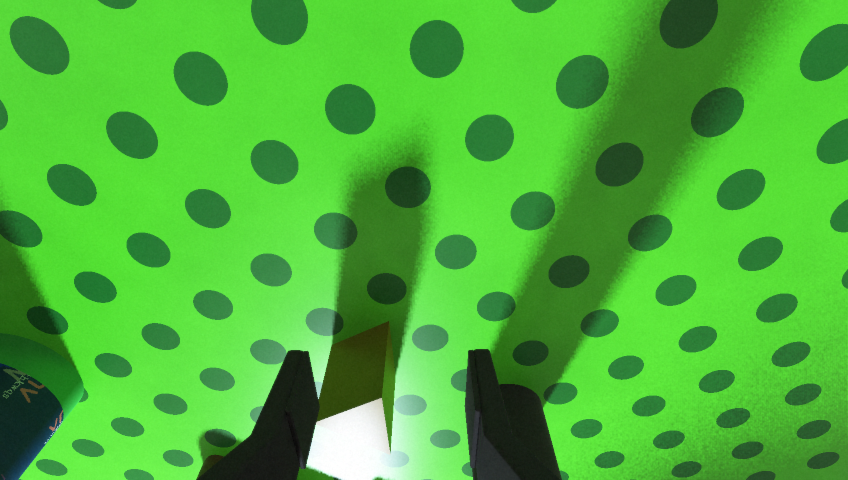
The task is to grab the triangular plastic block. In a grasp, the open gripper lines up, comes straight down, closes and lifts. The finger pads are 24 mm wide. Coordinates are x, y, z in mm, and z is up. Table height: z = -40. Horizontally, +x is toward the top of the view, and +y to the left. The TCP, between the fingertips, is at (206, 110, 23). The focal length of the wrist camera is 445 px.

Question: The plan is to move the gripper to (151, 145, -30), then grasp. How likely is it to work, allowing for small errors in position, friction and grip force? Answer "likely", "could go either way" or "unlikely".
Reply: unlikely

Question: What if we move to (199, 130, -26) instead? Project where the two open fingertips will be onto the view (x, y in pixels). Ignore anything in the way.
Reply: (291, 290) and (402, 289)

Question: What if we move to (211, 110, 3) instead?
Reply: (325, 316) and (461, 315)

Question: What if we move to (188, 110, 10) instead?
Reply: (329, 386) and (460, 385)

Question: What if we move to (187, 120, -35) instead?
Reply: (324, 297) and (427, 297)

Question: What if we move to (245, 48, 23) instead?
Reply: (553, 267) and (734, 266)

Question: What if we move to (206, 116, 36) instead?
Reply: (282, 418) and (447, 417)

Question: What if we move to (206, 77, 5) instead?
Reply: (427, 333) and (562, 332)
